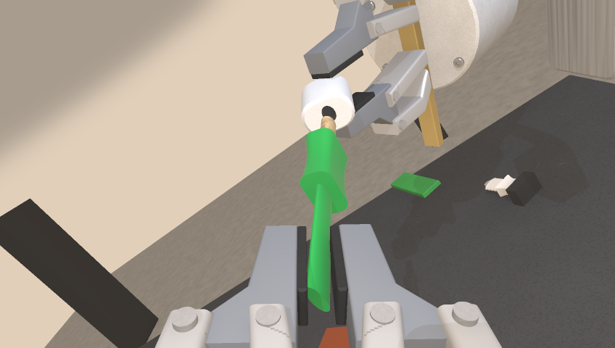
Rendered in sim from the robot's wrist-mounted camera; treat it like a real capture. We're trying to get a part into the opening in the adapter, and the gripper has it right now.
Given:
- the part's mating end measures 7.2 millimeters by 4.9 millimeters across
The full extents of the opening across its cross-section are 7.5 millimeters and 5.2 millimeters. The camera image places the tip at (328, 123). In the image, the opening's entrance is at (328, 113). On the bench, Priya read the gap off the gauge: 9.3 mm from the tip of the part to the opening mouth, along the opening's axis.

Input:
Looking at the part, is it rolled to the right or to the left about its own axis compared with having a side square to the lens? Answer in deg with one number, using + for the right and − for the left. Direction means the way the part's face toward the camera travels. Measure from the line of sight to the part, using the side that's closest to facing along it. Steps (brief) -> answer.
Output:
Across its tip, its midline runs from (322, 125) to (334, 121)
Square to the camera, that would run from (322, 123) to (335, 123)
So it's rolled about 28° to the left
Final answer: -28

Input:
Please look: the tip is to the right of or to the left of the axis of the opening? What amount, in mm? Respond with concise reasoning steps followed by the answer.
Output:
Tip at (328, 123), opening at (328, 113)
Gap along the axis ≈ 9.3 mm
Pushed straight in, it lands at (327, 110)
Its miss has a component of 1.2 px to the left
Scale that way ≈ 2.63 px/mm
Offset = 1.2 / 2.63 = 0.5 mm
Final answer: left, 0.5 mm

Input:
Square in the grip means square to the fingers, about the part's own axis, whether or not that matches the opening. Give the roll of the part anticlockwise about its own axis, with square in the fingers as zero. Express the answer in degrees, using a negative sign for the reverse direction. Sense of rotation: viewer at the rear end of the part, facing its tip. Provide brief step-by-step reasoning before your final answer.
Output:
Across its tip, its midline runs from (322, 125) to (334, 121)
Square in the fingers, that would run from (322, 123) to (335, 123)
So it's rolled about 26° anticlockwise
Final answer: 26
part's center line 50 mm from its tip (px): (322, 228)
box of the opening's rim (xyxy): [321, 105, 336, 121]
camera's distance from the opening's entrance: 15.3 cm
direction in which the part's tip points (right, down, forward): [0.08, -0.66, 0.75]
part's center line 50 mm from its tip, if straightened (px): (337, 225)
